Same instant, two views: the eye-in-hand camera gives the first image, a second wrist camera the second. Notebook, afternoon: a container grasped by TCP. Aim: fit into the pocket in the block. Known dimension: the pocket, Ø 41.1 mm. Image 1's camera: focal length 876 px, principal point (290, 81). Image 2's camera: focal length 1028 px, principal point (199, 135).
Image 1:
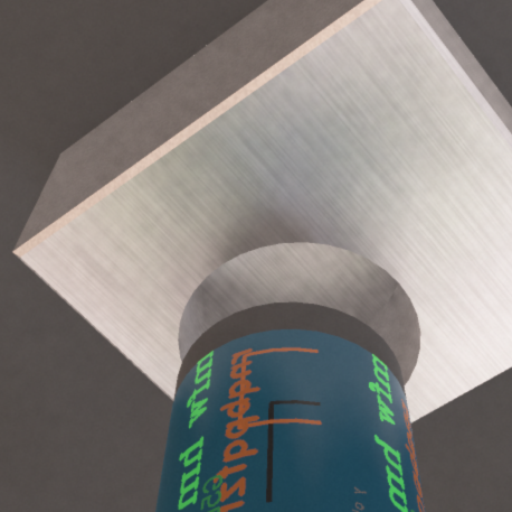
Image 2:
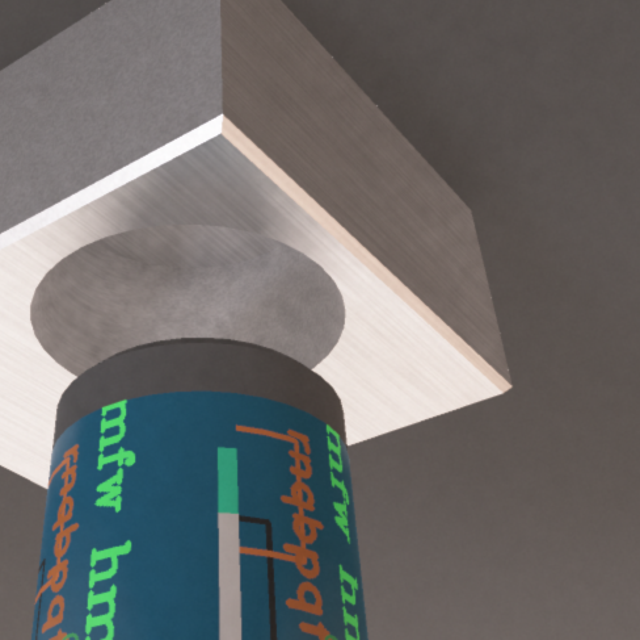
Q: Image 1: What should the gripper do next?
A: It's lined up and straight, so push it straight in.
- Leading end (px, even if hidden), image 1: (290, 384)
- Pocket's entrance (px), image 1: (299, 344)
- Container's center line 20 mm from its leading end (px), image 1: (290, 491)
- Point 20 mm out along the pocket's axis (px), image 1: (300, 436)
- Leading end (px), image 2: (199, 407)
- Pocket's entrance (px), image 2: (187, 323)
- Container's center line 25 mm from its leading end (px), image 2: (199, 617)
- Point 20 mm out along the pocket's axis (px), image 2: (186, 468)
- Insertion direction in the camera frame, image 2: [0.00, -0.72, 0.69]
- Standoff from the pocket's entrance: 0.0112 m
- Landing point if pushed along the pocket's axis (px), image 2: (200, 330)
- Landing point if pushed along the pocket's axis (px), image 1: (290, 336)

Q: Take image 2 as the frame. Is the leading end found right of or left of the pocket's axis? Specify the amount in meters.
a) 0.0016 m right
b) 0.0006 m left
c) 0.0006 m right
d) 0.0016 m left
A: a

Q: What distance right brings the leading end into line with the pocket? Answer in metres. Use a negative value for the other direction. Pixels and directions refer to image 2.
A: -0.0016
